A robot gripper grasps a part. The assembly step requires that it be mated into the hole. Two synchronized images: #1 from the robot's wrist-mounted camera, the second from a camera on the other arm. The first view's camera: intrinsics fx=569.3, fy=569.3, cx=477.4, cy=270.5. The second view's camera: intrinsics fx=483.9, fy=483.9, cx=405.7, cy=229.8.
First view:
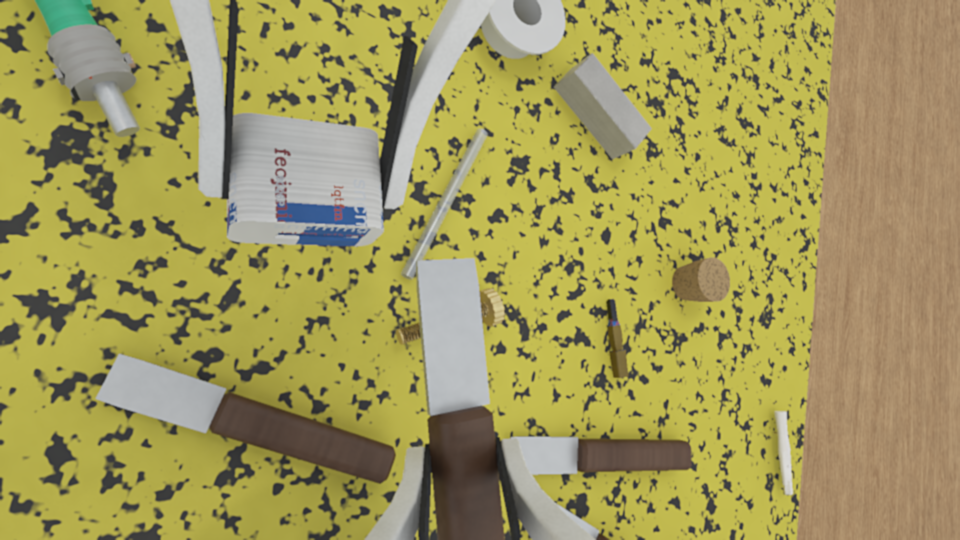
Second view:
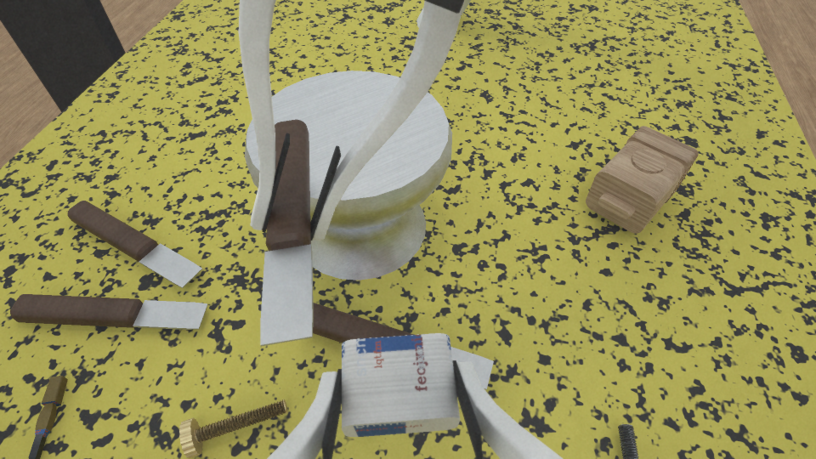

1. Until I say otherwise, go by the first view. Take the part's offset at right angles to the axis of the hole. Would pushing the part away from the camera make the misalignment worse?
Yes

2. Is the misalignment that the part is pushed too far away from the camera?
Yes

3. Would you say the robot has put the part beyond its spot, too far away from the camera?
Yes

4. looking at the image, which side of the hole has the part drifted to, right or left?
right

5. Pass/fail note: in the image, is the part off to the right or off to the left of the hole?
Off to the right

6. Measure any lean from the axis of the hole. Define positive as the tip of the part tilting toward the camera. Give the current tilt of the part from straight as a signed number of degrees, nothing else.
8

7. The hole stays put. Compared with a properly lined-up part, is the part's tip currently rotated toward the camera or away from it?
The tip is rotated 8° toward the camera.
